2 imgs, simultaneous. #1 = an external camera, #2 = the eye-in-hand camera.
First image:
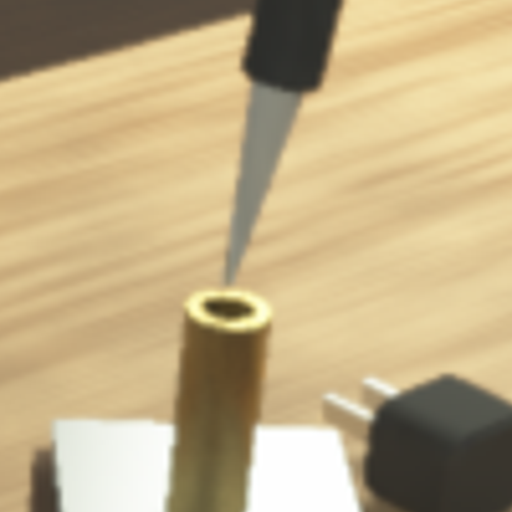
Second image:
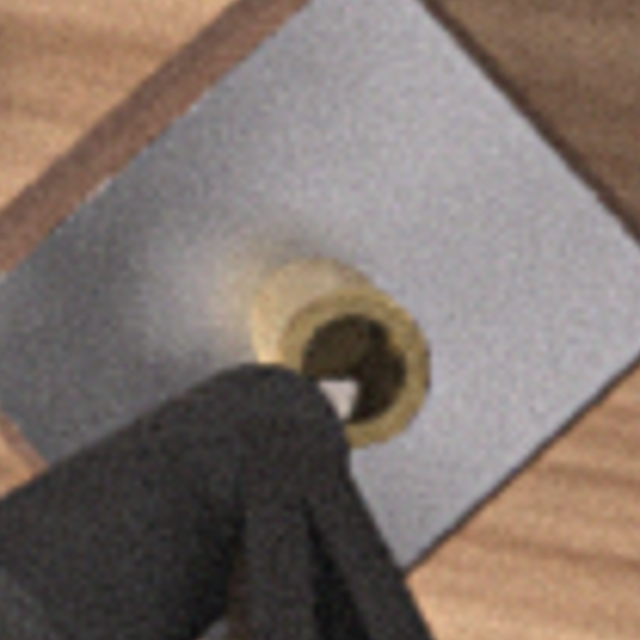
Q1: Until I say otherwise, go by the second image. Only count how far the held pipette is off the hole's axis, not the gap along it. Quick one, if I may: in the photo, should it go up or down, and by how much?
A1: Up, 1 mm
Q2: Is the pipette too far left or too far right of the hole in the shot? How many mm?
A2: Left, 1 mm
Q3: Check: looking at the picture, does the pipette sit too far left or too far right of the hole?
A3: Too far left
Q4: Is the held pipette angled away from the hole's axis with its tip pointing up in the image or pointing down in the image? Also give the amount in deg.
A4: Up, 1°
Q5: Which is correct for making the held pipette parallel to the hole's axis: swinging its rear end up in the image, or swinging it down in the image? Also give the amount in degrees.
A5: Up, 1°
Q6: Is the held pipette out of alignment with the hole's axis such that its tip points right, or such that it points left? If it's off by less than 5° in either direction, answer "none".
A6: Right
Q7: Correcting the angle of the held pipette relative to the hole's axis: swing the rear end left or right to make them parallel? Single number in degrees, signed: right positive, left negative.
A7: 16
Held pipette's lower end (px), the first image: (227, 285)
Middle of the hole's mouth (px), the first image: (228, 308)
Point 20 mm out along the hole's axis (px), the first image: (243, 174)
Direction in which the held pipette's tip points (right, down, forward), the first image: [-0.21, 0.95, 0.22]
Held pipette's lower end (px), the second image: (345, 390)
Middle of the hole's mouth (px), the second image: (353, 369)
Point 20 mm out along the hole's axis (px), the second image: (382, 404)
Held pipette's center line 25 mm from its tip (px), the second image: (276, 442)
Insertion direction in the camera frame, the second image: [0.02, 0.08, 1.00]
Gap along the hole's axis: 3 mm
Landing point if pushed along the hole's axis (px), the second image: (342, 385)
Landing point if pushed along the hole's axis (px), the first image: (225, 303)
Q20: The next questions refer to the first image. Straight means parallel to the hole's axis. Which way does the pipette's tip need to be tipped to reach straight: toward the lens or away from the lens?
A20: Away from the lens, by 14°.
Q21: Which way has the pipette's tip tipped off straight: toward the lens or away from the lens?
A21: Toward the lens, by 14°.
